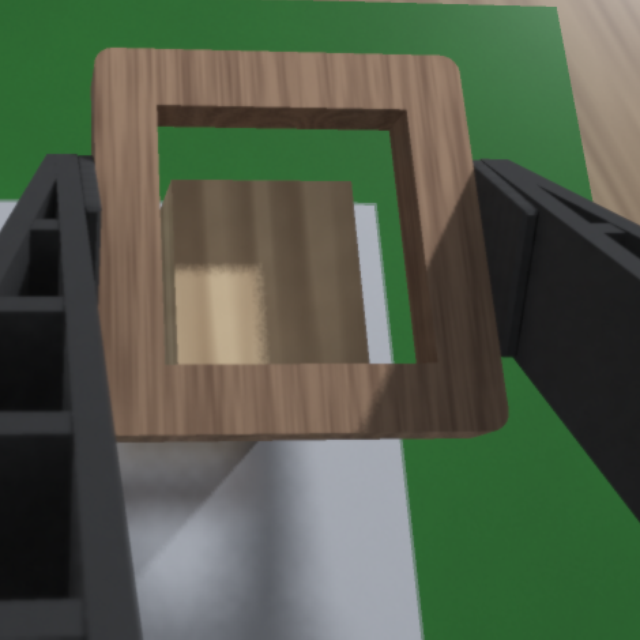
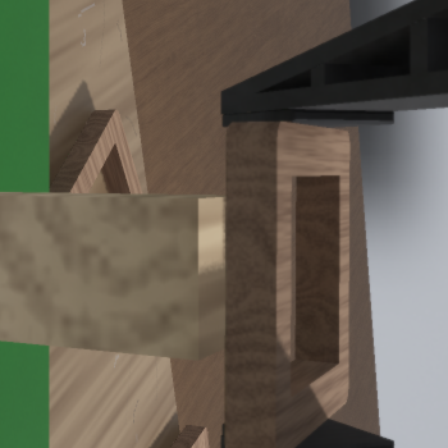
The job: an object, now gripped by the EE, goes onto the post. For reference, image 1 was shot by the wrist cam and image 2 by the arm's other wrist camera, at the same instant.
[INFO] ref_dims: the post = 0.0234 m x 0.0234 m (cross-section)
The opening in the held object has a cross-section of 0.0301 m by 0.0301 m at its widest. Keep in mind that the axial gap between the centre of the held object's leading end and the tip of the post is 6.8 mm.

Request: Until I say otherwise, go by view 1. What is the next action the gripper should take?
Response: It's lined up and straight, so slide it straight on.
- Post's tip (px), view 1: (268, 269)
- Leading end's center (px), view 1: (279, 246)
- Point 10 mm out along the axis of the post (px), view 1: (285, 247)
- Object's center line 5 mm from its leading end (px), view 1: (289, 234)
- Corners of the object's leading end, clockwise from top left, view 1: (90, 71), (437, 78), (487, 438), (93, 443)
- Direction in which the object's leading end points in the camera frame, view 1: [-0.10, 0.38, 0.92]
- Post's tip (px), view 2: (223, 272)
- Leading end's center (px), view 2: (270, 274)
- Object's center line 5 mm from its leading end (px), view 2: (304, 276)
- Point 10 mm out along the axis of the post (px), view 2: (290, 276)
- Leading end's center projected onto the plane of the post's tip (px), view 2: (225, 272)
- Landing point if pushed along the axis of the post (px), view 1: (268, 261)

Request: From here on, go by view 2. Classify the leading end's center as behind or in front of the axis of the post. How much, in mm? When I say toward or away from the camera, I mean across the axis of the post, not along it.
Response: Behind, 1.1 mm

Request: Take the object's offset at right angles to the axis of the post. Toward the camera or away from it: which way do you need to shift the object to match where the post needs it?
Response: Toward
